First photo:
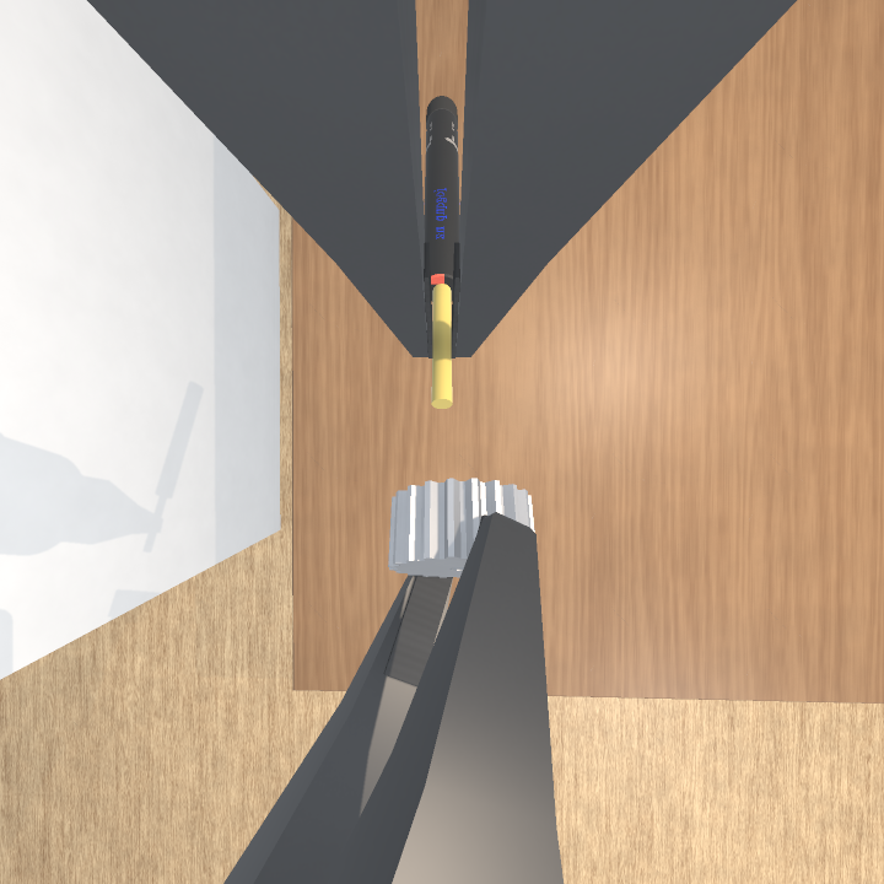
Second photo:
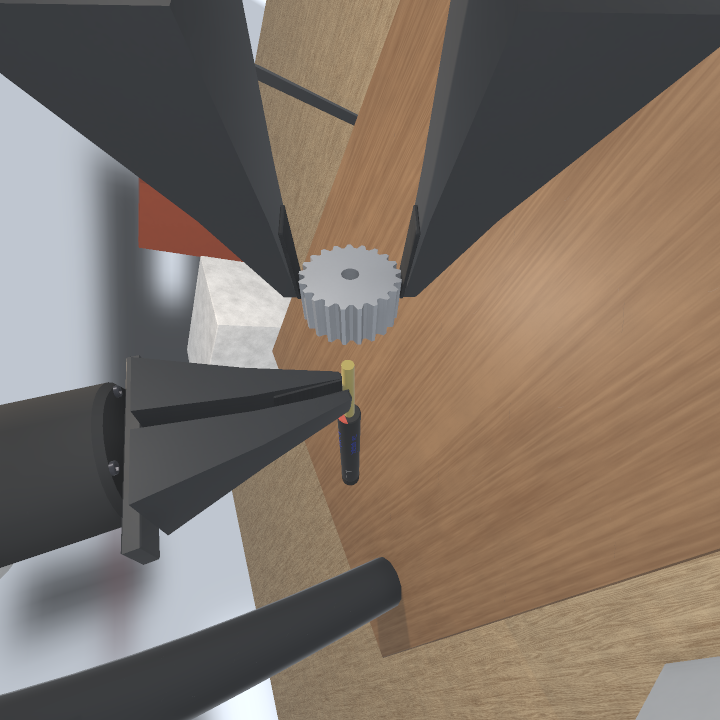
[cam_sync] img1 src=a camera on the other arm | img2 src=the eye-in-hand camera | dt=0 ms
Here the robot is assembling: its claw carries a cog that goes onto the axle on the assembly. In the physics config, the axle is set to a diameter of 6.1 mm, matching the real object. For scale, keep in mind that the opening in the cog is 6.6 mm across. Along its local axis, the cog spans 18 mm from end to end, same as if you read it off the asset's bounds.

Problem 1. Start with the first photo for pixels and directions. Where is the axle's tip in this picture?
(442, 404)
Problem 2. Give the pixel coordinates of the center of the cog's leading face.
(461, 501)
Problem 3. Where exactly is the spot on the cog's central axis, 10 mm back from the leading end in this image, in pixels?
(461, 538)
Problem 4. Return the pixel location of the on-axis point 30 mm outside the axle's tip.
(442, 503)
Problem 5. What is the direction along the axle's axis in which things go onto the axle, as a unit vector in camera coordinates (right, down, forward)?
[0.00, -0.91, 0.42]
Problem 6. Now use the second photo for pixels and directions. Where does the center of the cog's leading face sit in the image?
(350, 310)
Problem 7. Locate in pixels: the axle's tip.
(347, 364)
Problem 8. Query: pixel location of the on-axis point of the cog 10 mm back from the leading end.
(350, 290)
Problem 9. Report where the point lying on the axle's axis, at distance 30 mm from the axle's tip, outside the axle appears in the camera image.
(346, 318)
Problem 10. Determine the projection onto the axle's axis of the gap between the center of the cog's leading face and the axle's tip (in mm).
28.4
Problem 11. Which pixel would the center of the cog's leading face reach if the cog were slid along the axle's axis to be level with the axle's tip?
(351, 354)
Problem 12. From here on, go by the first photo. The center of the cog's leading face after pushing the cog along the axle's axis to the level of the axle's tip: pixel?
(459, 410)
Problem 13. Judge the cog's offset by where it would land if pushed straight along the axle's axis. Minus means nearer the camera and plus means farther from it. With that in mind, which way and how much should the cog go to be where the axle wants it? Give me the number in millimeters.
-3.8 mm
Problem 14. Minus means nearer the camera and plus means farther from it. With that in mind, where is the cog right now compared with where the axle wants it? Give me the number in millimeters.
+3.8 mm
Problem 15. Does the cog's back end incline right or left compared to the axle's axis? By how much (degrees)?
0 deg
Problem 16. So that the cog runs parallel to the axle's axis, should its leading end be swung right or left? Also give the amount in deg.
0 deg
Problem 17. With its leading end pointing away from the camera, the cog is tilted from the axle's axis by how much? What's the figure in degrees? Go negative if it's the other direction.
0
